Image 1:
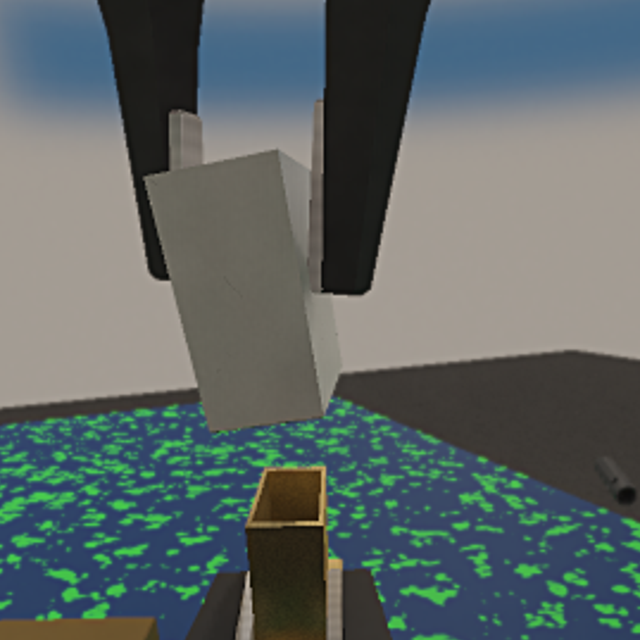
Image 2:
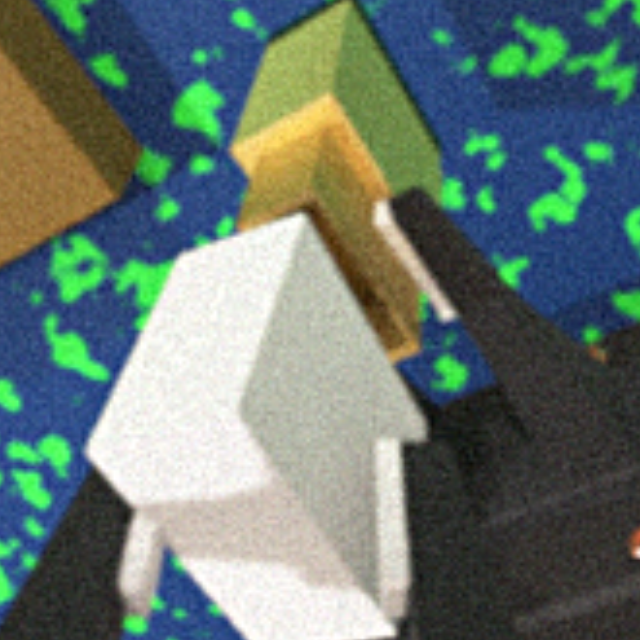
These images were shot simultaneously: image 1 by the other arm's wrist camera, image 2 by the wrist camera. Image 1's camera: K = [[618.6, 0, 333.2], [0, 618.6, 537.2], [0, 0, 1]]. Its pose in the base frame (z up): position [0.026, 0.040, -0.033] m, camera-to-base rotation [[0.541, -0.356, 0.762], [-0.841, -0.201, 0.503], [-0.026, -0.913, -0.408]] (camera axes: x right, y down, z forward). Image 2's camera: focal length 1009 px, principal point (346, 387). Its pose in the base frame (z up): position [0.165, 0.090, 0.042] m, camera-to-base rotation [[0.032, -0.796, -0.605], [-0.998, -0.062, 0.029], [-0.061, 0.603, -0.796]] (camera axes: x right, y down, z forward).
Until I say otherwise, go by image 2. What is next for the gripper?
Tilt the grasped cover's back end 5° right and 7° to the near side, pivoting on its leading end. Roll it 5° counterclockwise, as seen from its back end. Move the grasped cover 1.7 mm right and 1.8 mm to the far side. Then slide it straight on.
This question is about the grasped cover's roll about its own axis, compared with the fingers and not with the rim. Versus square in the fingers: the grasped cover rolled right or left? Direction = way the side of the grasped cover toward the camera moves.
Left
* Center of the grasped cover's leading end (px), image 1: (285, 396)
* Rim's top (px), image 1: (290, 493)
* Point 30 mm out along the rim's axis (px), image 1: (279, 286)
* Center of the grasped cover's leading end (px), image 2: (309, 342)
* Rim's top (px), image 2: (331, 290)
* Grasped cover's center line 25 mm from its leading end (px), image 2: (260, 512)
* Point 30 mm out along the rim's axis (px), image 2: (311, 446)
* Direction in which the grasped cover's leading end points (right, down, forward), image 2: [0.16, -0.67, 0.72]
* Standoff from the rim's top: 14.5 mm
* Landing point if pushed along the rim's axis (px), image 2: (320, 276)
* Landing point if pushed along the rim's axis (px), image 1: (290, 487)
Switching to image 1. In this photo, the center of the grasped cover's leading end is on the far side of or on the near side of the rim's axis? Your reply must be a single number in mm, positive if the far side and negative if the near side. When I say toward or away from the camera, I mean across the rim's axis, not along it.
2.5
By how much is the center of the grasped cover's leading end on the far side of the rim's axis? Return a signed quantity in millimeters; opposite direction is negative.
2.5
